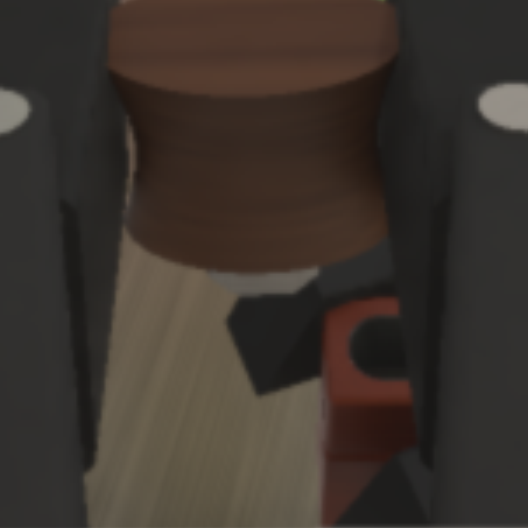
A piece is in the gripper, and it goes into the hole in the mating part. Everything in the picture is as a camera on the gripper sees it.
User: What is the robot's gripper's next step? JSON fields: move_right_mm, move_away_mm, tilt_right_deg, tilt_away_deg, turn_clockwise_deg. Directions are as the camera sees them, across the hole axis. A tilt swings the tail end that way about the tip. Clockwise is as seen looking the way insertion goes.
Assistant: {"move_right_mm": 12.9, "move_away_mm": 1.5, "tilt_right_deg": 2, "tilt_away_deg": 0, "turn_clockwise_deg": 0}

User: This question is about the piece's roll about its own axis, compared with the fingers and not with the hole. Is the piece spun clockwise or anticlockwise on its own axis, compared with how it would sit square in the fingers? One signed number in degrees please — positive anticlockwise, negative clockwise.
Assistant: 0
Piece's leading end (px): [264, 277]
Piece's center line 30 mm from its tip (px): [250, 61]
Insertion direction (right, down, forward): [0.02, 0.69, 0.73]
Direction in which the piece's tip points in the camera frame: [0.05, 0.69, 0.73]
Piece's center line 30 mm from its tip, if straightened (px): [263, 60]
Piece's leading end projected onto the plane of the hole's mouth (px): [264, 348]
